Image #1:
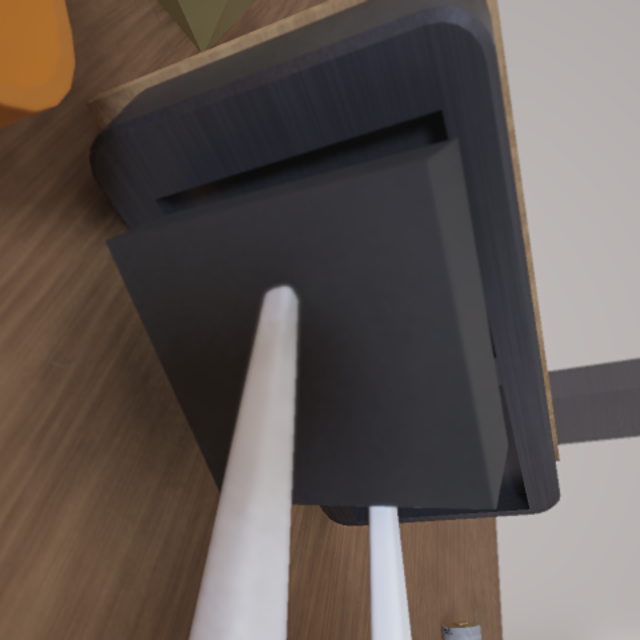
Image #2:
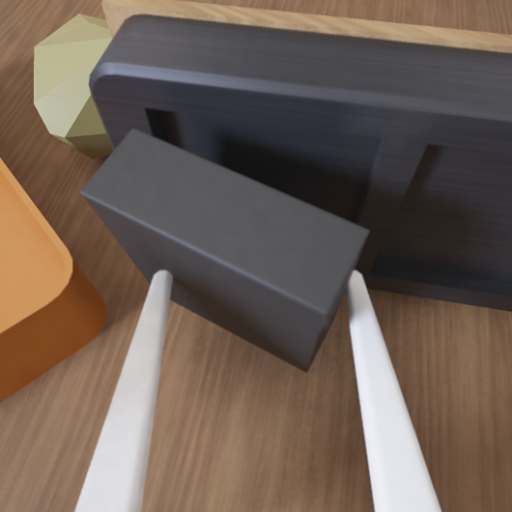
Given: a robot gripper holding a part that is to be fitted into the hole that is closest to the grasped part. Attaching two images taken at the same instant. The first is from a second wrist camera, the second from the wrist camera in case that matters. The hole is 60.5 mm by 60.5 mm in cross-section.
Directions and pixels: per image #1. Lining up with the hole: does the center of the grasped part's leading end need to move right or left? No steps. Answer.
left

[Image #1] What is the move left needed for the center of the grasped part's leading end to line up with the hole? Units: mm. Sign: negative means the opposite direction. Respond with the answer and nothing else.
2

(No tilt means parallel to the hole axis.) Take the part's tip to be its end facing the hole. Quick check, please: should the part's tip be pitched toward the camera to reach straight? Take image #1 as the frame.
Yes

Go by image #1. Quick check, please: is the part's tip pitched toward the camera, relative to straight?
No

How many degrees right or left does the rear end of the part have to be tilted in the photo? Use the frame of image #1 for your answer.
15° right.

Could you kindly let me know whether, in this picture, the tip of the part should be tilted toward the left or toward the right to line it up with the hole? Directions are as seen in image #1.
The tip should be tilted toward the left.

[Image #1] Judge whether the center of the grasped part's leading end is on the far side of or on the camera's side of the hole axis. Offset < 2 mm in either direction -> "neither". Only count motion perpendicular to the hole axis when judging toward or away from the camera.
neither

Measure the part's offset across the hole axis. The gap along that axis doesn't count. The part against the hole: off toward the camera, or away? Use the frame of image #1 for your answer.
toward the camera
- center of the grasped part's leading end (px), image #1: (340, 329)
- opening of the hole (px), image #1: (339, 285)
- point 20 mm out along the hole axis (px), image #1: (326, 344)
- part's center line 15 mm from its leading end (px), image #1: (312, 362)
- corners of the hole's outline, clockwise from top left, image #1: (154, 199), (442, 109), (496, 358), (276, 393)
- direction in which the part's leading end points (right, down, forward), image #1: [0.34, -0.50, 0.79]
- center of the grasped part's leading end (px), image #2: (251, 241)
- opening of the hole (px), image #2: (261, 204)
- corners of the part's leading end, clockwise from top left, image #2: (133, 127), (370, 229), (334, 320), (187, 247)
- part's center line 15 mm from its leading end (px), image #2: (225, 283)
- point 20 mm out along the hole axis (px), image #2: (249, 257)
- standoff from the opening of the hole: 16 mm
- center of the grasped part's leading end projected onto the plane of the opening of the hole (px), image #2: (262, 199)
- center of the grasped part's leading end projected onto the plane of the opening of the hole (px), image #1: (349, 283)
